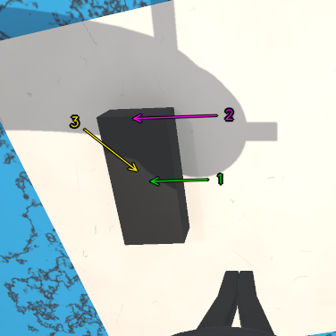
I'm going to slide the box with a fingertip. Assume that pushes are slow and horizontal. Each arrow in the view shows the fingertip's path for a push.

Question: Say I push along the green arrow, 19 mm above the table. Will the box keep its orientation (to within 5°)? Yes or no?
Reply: Yes
